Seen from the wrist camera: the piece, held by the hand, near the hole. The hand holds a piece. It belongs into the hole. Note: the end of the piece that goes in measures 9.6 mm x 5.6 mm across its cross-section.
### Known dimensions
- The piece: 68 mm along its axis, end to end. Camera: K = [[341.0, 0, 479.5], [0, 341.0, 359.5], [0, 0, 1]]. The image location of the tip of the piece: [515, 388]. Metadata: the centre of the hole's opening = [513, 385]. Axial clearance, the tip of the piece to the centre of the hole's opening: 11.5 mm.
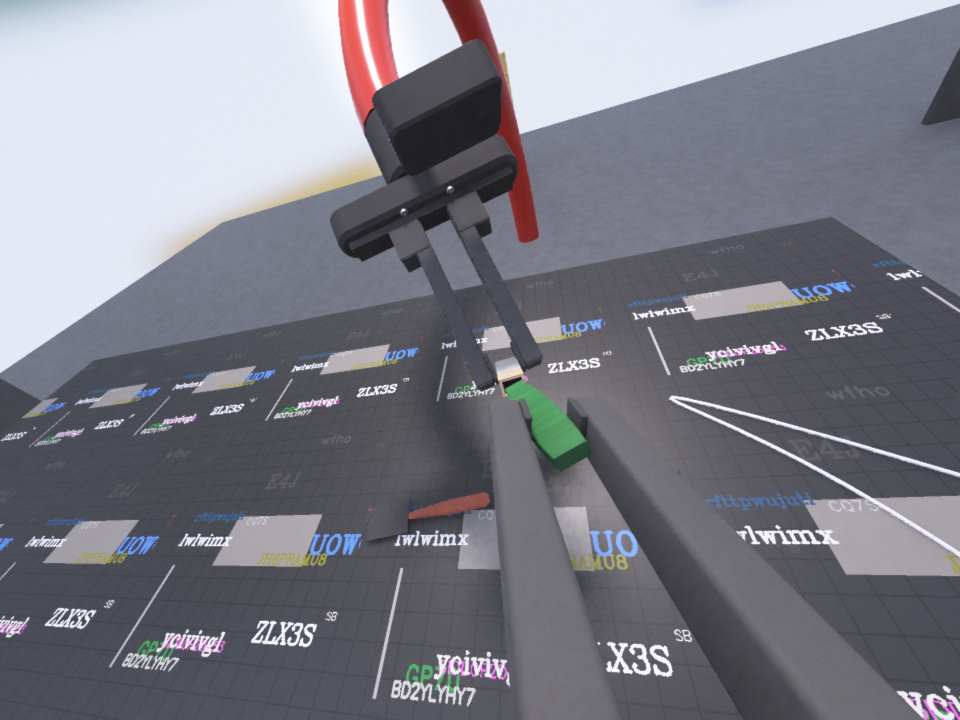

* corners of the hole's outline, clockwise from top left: [502, 382], [521, 376], [524, 387], [505, 393]
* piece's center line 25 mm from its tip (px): [530, 406]
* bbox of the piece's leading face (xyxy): [505, 379, 525, 397]
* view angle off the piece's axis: 23°
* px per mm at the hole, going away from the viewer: 1.8
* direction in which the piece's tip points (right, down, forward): [-0.15, -0.22, 0.96]
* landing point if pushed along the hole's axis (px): [513, 381]
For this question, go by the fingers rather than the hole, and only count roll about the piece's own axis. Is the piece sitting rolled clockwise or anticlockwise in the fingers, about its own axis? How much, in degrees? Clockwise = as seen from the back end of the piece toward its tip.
27° anticlockwise
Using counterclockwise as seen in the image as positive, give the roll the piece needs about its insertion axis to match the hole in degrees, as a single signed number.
-11
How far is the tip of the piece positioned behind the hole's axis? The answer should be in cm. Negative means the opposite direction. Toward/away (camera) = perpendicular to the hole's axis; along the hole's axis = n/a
-0.19
